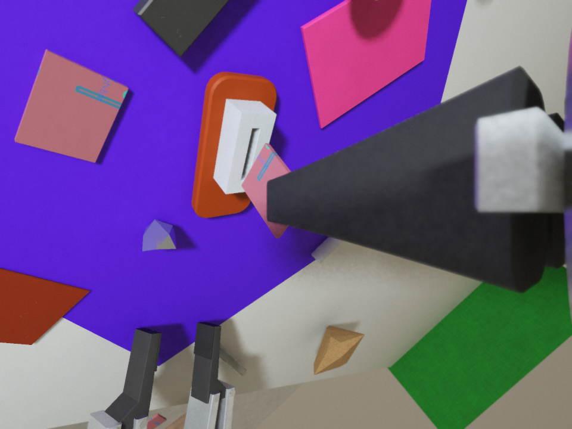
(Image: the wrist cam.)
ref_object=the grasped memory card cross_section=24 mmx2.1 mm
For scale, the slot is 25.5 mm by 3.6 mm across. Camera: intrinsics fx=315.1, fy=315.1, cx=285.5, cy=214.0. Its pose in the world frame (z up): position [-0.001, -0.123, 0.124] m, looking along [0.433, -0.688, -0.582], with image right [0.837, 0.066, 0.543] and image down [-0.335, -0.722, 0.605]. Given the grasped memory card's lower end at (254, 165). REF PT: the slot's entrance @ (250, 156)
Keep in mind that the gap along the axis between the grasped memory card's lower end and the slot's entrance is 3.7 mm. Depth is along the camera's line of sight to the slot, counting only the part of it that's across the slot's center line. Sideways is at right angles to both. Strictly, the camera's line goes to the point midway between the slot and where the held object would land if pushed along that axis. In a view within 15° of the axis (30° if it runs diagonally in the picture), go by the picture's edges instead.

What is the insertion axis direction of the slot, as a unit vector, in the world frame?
[0.00, 0.00, -1.00]
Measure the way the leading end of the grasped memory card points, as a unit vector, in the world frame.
[0.01, 0.17, -0.99]
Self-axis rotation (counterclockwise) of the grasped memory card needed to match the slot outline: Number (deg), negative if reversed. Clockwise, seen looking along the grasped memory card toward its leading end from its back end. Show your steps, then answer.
Across its leading end, its midline runs from (242, 185) to (266, 142)
Matched to the slot, that would run from (246, 185) to (262, 142)
So it's rolled about 10° clockwise
So: 10
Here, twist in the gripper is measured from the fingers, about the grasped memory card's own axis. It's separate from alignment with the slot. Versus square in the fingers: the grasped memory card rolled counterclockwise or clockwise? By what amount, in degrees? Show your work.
Across its leading end, its midline runs from (242, 185) to (266, 142)
Square in the fingers, that would run from (242, 185) to (266, 142)
So it's rolled about 0°
So: 0°
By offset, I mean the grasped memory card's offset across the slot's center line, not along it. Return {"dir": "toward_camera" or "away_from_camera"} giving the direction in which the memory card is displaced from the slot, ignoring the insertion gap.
{"dir": "away_from_camera"}
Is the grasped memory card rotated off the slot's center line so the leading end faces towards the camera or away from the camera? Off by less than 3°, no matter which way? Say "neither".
Towards
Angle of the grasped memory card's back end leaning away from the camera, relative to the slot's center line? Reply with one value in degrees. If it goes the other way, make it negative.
8
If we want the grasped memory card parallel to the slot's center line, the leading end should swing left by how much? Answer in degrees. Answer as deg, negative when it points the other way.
6
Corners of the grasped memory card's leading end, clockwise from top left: (264, 142), (268, 143), (244, 185), (240, 185)
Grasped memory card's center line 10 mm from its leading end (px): (265, 180)
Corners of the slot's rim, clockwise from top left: (252, 128), (260, 128), (247, 180), (241, 180)
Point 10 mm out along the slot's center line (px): (261, 167)
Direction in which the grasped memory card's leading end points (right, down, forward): [-0.51, -0.72, 0.46]
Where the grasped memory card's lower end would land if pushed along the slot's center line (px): (250, 160)
